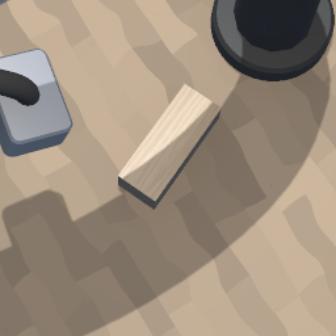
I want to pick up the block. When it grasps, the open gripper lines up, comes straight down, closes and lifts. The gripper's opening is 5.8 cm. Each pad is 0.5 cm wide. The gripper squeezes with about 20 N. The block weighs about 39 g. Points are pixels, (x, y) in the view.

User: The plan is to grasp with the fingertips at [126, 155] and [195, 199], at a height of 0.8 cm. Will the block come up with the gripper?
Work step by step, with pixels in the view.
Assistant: Way in: clear.
The fingers overlap it by 1.6 cm from their tips.
Width at the pads: 3.1 cm
Once gripped, the pads press on it head-on.
Weight: about 39 g
Center of mass: [169, 146], 2.2 cm horizontally from the middle of where it's gripped
The pads can hold that.
Answer: Yes.
